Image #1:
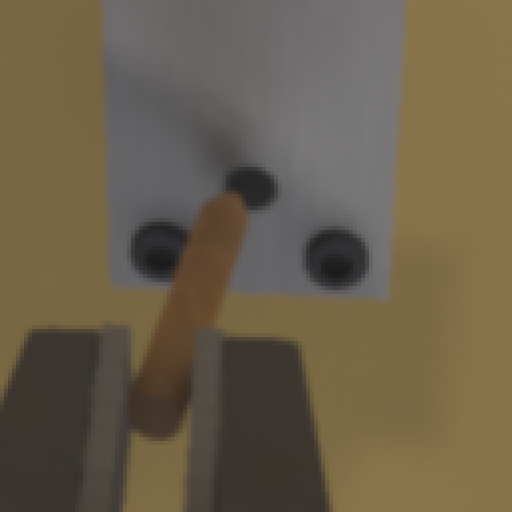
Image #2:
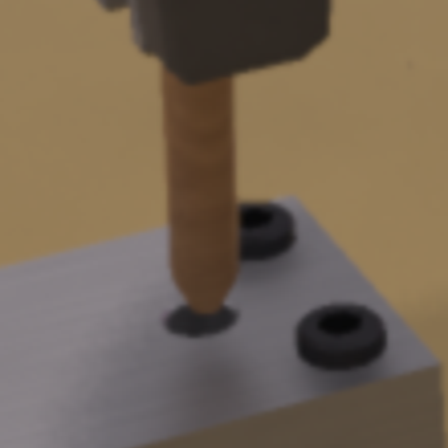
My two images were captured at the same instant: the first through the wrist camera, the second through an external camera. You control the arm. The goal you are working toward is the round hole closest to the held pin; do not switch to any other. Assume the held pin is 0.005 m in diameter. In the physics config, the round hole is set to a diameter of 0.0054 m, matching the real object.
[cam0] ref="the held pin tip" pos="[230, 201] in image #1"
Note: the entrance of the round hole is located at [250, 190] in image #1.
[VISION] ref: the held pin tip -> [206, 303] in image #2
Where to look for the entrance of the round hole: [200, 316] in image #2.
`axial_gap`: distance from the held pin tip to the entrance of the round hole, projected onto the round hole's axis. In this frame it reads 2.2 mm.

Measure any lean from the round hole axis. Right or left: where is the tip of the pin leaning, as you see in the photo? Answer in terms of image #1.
right
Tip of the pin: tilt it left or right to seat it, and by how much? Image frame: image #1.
Left by 10.2°
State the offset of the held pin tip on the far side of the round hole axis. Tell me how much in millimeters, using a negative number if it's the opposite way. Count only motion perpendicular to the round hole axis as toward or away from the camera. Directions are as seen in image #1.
0
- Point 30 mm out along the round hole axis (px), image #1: [243, 399]
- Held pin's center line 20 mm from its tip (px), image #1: [184, 329]
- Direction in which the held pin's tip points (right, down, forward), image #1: [0.29, -0.43, 0.86]
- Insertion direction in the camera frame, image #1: [0.11, -0.45, 0.88]
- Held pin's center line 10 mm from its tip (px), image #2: [201, 196]
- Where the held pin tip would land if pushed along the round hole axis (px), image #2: [208, 328]
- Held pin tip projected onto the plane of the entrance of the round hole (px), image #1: [230, 188]
